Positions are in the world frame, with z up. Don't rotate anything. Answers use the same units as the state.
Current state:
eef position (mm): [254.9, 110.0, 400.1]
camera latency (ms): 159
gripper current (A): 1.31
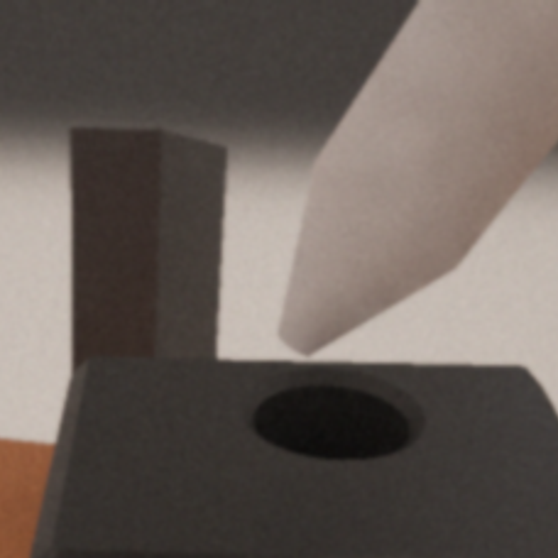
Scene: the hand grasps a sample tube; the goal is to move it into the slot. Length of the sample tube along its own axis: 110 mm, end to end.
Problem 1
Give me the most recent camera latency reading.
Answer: 159 ms
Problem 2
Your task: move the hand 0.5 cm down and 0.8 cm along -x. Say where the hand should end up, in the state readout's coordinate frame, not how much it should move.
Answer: [246.9, 110.0, 395.1]
